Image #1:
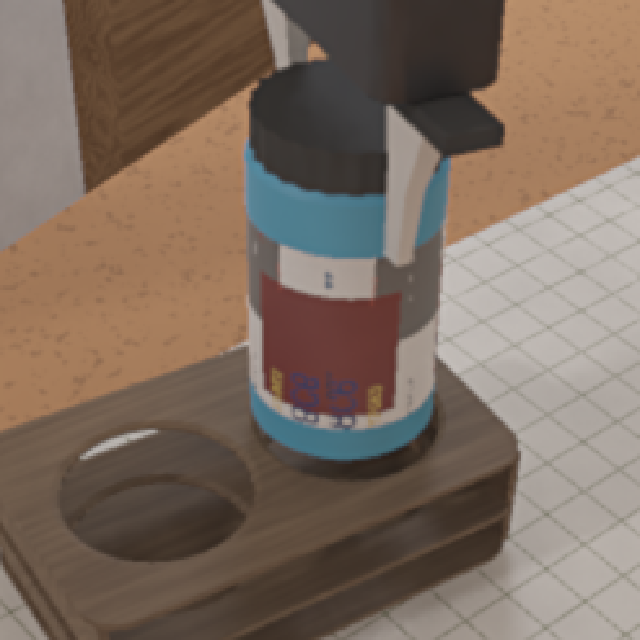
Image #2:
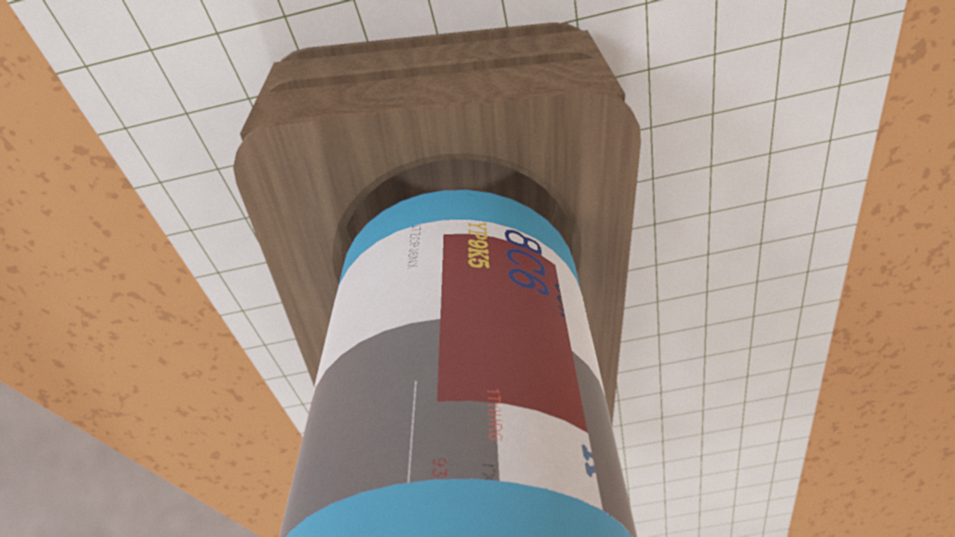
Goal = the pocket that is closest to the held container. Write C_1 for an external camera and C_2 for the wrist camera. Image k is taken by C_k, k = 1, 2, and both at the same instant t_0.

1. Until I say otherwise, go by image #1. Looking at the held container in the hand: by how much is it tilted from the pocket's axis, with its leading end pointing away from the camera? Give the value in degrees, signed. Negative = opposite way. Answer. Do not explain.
-3
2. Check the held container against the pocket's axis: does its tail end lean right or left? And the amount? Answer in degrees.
0°
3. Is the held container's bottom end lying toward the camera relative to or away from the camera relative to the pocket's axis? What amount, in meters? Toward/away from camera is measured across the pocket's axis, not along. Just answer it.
Toward, 0.0012 m
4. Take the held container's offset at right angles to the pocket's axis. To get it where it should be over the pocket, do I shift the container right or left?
right
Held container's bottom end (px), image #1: [341, 405]
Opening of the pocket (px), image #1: [348, 415]
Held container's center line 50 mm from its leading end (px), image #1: [345, 263]
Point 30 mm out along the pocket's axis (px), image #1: [351, 337]
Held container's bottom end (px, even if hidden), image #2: [459, 284]
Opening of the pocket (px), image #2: [458, 263]
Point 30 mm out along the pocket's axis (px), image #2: [465, 357]
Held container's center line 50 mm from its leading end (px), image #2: [459, 471]
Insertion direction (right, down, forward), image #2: [-0.07, -0.64, 0.77]
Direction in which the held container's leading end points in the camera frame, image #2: [-0.02, -0.62, 0.78]
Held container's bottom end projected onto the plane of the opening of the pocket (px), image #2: [458, 271]
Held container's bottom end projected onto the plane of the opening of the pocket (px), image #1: [341, 417]
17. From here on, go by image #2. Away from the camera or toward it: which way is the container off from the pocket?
away
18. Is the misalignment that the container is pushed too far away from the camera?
Yes
